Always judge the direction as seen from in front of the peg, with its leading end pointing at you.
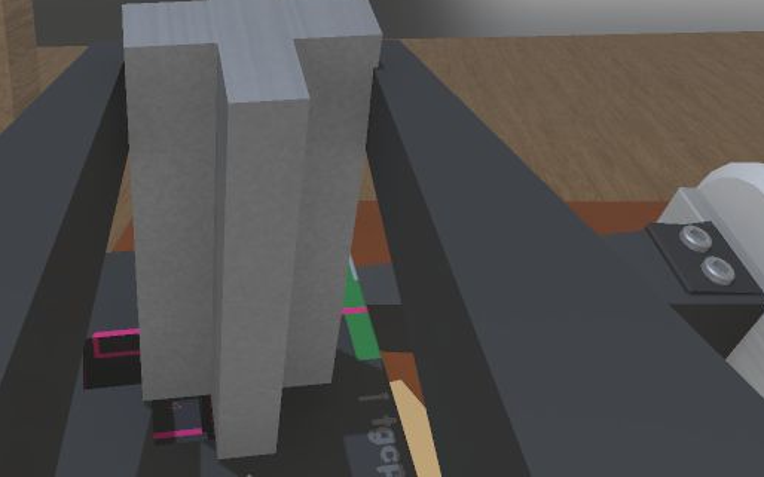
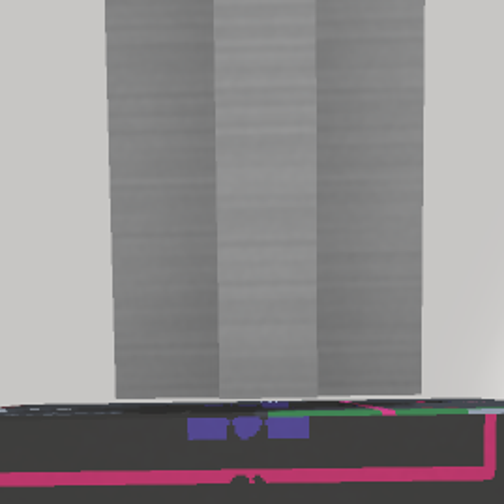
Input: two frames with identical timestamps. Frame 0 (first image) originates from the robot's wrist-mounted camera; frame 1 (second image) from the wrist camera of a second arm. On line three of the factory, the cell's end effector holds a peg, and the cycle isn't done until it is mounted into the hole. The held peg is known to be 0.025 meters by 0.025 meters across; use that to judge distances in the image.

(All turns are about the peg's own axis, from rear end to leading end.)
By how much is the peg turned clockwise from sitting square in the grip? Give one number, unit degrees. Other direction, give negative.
7
